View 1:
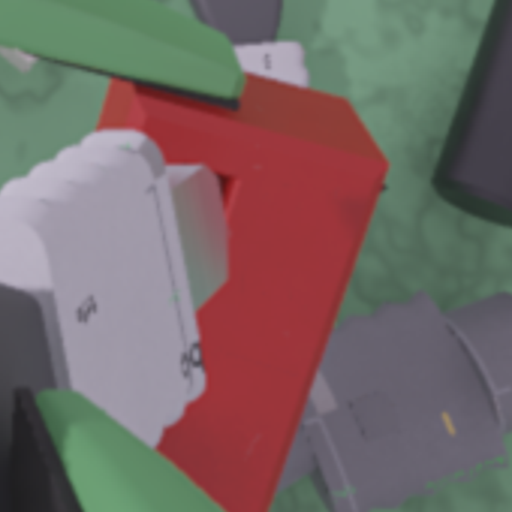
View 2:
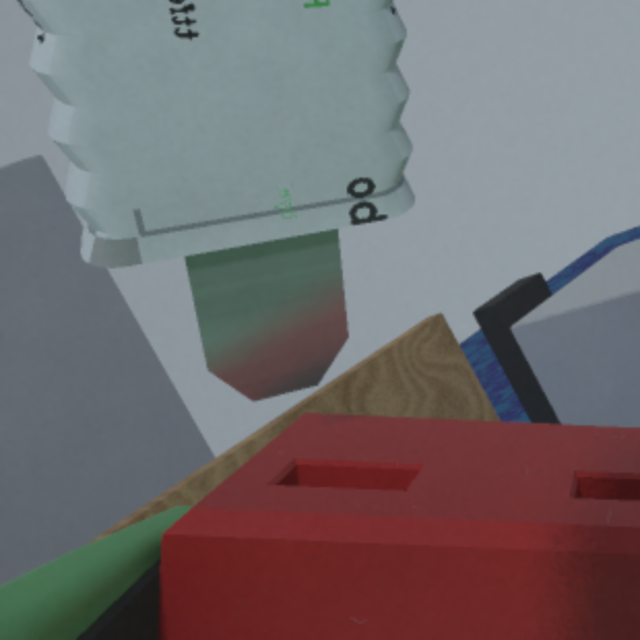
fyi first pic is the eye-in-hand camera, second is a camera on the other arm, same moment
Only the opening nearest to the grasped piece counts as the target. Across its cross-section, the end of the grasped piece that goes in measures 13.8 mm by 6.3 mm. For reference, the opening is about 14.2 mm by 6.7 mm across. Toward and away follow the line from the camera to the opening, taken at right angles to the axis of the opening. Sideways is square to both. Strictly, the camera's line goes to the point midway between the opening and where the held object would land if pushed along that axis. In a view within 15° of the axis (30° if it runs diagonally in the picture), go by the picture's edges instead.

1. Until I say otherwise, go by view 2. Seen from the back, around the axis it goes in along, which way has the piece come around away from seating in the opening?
Counterclockwise

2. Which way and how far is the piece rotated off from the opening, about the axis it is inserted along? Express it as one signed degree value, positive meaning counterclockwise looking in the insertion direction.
+28°

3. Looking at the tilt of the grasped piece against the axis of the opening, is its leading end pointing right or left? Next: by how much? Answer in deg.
7 degrees right

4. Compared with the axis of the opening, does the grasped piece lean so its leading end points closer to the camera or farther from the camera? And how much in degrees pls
27 degrees farther

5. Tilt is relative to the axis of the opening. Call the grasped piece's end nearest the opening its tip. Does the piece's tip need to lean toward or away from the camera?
It needs to lean toward the camera.
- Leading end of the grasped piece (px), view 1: (210, 204)
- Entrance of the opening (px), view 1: (196, 221)
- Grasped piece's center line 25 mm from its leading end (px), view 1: (131, 272)
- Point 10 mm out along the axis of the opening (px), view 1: (205, 257)
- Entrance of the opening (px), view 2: (348, 474)
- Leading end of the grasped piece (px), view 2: (284, 384)
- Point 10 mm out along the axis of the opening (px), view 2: (352, 386)
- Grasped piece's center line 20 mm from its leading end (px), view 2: (262, 235)
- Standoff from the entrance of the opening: 10 mm
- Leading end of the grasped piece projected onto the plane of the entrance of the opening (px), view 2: (280, 476)
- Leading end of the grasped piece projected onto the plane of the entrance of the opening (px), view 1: (200, 170)

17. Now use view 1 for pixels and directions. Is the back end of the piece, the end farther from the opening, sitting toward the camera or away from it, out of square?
Toward the camera

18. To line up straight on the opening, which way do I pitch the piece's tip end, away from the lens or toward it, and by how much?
Toward the lens, 13°
